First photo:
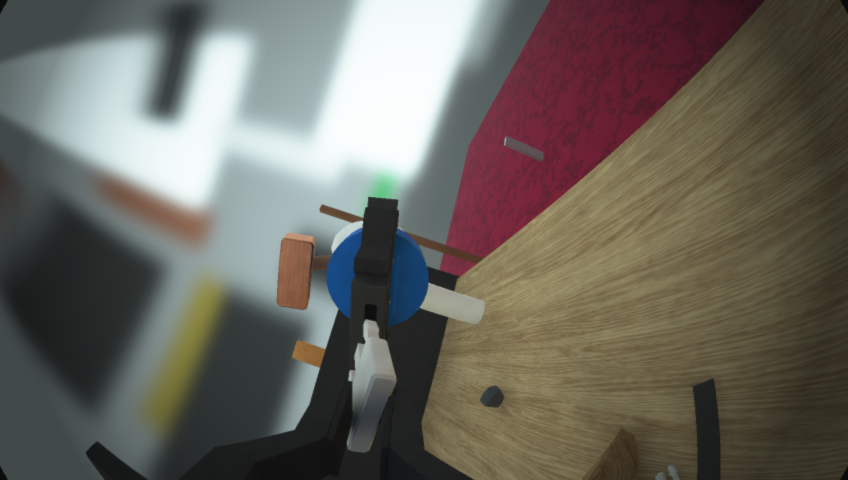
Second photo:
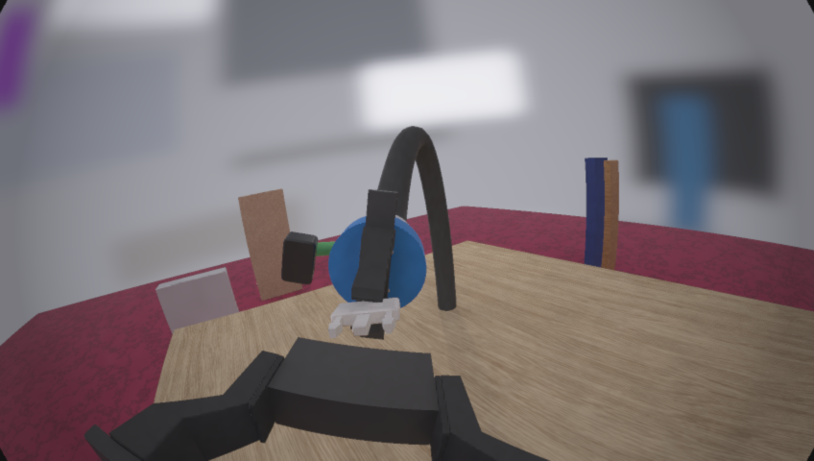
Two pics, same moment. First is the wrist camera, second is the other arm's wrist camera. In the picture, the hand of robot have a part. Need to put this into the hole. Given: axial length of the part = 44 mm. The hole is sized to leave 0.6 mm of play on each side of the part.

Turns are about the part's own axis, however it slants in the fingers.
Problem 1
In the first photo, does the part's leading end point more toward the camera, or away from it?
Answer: Away
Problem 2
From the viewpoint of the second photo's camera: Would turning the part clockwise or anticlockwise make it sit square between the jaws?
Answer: Clockwise
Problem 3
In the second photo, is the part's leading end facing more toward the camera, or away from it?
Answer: Toward
